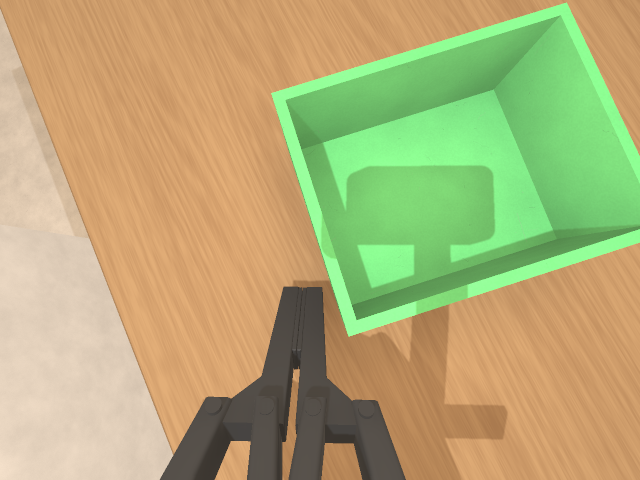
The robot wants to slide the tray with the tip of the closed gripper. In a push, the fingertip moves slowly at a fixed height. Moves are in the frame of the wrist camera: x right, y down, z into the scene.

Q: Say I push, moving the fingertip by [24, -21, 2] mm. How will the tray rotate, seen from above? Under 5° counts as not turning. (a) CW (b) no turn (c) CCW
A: b

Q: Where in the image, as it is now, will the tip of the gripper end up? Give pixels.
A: [355, 249]

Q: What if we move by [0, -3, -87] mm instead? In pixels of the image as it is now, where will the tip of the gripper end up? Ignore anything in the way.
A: [269, 390]
